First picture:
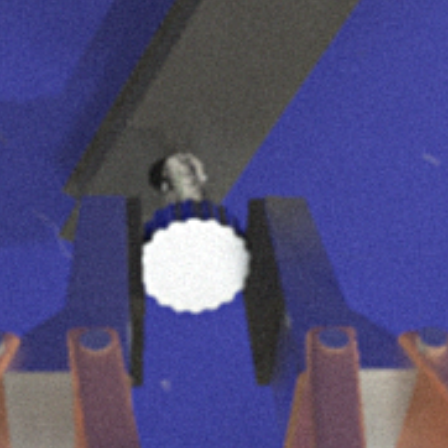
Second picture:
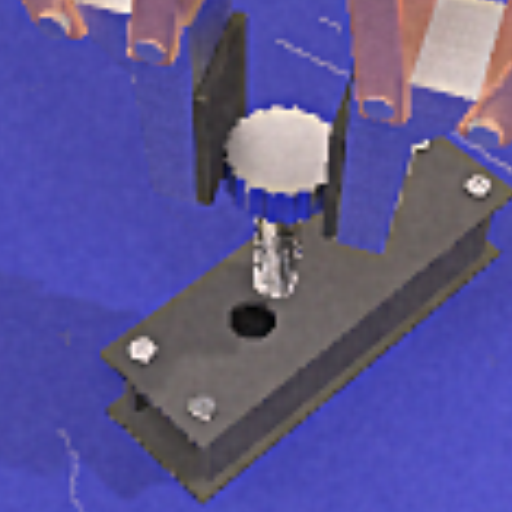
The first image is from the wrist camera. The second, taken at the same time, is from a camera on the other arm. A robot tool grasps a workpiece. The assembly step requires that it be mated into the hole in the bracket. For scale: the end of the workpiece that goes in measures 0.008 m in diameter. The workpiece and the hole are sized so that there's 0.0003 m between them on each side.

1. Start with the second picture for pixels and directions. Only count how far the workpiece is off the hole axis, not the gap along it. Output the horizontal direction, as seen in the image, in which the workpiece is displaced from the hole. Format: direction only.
right
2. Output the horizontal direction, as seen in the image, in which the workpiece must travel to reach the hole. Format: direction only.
left
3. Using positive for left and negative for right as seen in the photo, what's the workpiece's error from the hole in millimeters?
-3.7 mm
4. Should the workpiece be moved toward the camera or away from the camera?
toward the camera
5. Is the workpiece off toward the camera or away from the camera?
away from the camera
